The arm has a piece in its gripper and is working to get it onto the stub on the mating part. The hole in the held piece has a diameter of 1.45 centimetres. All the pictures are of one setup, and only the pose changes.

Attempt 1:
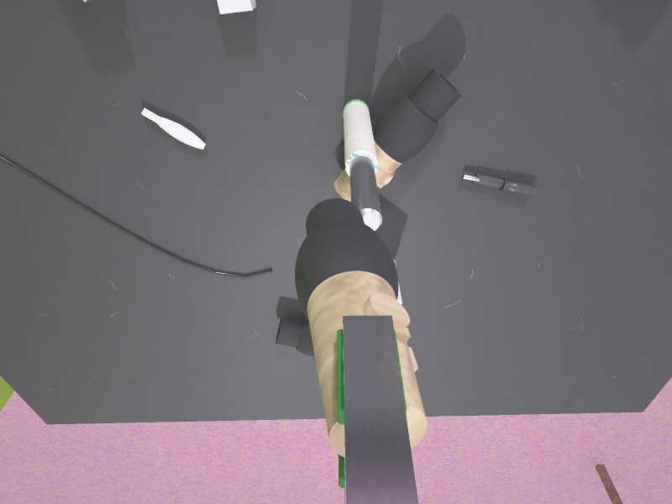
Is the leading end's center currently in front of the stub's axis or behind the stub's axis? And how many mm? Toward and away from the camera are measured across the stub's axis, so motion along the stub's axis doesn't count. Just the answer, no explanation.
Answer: 2 mm in front
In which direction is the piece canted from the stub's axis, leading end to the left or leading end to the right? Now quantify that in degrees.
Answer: 6.5° left
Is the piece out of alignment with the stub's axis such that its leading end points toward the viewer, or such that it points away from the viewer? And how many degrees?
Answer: 4.3° away
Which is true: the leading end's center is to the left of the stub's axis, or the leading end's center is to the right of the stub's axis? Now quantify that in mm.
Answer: 15 mm left
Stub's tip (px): (367,222)
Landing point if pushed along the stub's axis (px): (334,220)

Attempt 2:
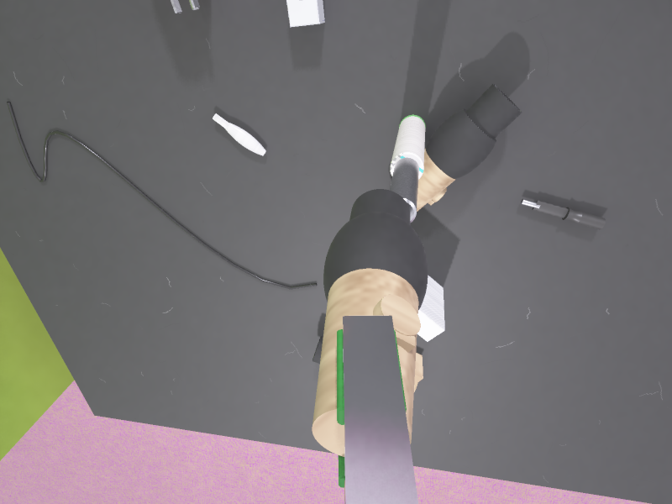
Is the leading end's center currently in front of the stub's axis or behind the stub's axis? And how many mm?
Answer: 1 mm behind
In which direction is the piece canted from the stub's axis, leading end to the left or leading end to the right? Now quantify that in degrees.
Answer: 3.9° left
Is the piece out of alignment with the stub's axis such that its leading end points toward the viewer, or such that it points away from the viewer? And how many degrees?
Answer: 4.8° toward
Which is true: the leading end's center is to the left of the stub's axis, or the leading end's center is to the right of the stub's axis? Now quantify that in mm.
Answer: 8 mm left
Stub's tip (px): (400,213)
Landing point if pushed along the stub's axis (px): (380,212)

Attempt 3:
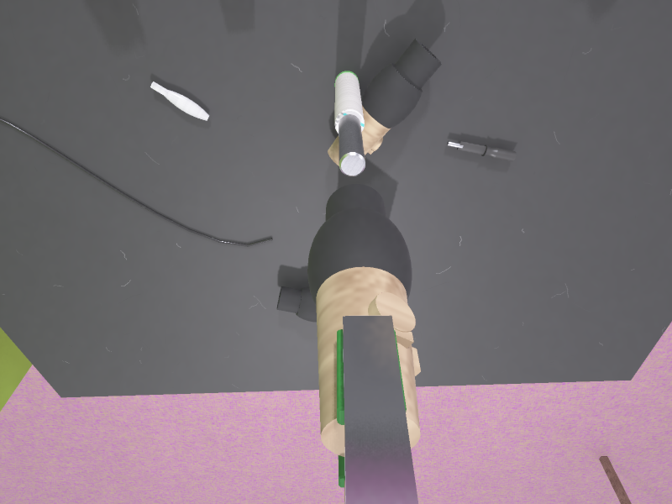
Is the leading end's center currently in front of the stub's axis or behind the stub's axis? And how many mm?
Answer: 0 mm
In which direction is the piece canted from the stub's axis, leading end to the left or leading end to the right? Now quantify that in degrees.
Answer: 0.0°
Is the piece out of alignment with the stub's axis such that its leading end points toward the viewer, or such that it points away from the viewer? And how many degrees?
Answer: 0.0°
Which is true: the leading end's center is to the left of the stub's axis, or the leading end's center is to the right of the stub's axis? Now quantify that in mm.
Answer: 0 mm
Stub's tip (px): (352,165)
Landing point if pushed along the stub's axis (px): (352,165)

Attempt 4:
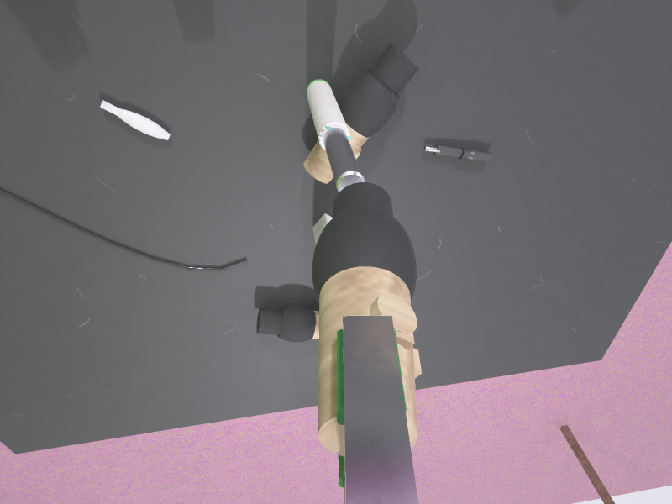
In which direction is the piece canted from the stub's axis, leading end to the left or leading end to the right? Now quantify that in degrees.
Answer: 10.0° right
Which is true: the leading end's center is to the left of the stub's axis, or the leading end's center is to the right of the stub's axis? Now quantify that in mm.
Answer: 2 mm right
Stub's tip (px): (350,185)
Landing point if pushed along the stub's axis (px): (354,184)

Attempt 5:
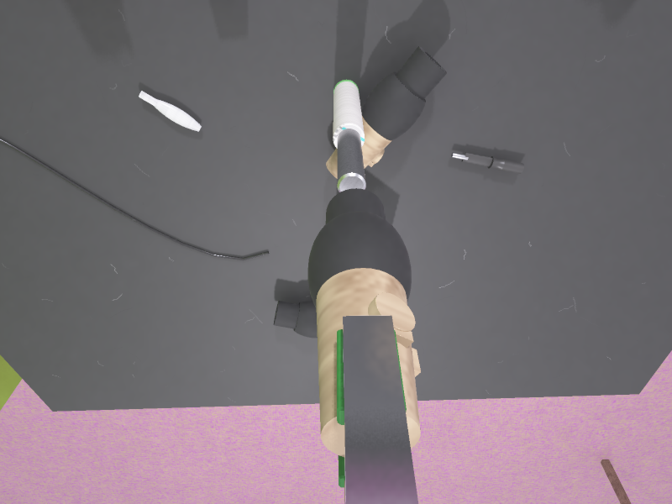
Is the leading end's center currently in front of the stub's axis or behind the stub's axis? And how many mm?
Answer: 2 mm behind
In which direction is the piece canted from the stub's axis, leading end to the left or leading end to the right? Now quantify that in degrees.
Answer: 0.1° left
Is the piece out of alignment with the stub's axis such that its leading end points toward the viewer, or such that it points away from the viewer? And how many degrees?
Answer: 1.5° away
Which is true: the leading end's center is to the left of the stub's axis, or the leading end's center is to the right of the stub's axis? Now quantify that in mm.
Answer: 1 mm right
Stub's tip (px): (351,186)
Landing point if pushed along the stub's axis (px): (353,190)

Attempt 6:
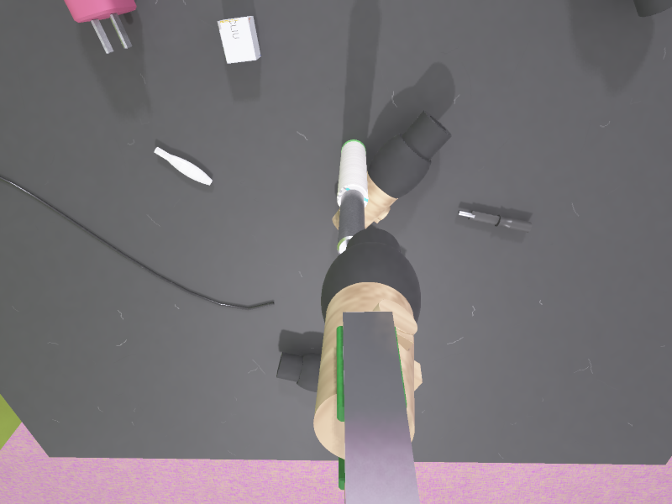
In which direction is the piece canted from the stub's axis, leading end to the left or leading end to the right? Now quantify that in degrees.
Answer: 3.1° right
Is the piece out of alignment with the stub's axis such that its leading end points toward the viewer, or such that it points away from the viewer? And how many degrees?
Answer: 8.7° away
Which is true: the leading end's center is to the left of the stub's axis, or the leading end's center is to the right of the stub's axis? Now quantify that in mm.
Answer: 10 mm right
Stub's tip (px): (351,249)
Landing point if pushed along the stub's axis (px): (372,249)

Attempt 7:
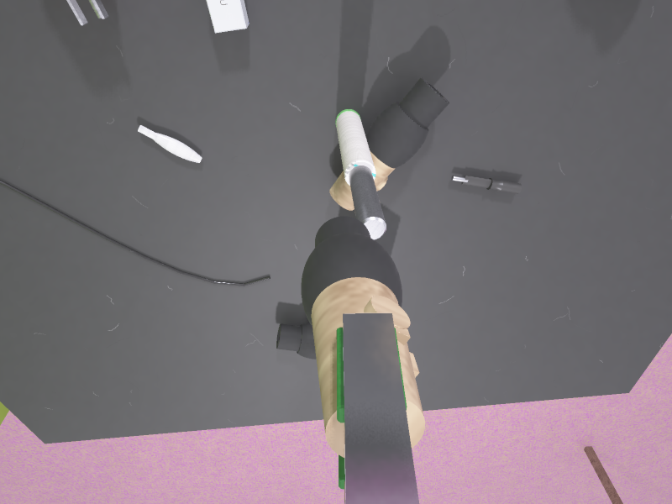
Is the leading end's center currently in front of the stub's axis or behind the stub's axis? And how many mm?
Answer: 3 mm in front
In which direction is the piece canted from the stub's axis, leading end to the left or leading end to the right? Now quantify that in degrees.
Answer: 1.9° left
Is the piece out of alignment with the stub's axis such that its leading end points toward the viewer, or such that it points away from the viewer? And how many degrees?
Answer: 10.5° away
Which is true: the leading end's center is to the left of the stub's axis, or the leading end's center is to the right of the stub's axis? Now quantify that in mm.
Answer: 14 mm left
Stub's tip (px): (372,230)
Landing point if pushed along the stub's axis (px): (341,230)

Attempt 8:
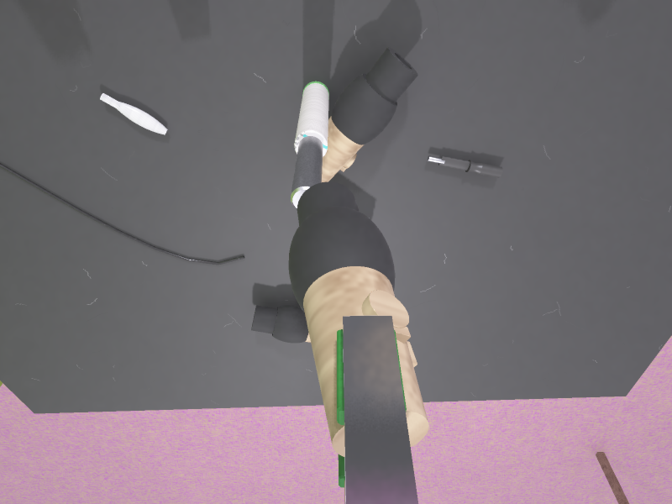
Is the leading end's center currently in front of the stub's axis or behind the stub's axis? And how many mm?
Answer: 2 mm in front
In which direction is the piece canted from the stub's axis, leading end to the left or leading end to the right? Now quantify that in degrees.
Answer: 8.4° left
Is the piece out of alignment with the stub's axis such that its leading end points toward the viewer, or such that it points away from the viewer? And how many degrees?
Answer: 0.8° away
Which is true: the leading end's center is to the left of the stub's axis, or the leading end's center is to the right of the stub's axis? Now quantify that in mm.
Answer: 9 mm right
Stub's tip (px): (305,200)
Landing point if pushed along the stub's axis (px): (326,197)
